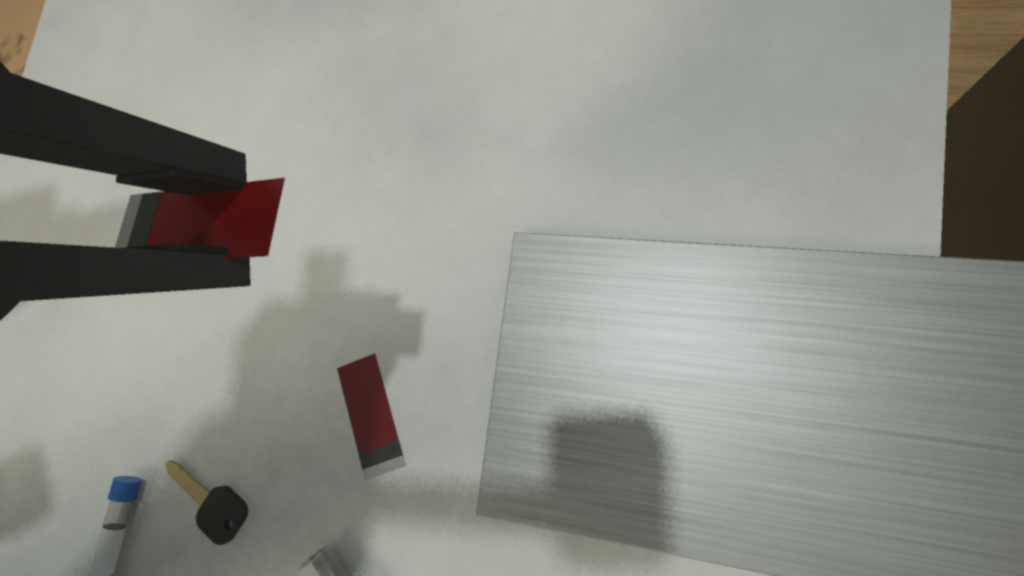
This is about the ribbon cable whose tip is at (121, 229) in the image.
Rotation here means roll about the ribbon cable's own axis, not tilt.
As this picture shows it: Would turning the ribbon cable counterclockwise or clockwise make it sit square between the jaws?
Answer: counterclockwise

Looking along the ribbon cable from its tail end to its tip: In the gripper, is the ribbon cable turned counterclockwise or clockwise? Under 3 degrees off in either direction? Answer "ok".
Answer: clockwise
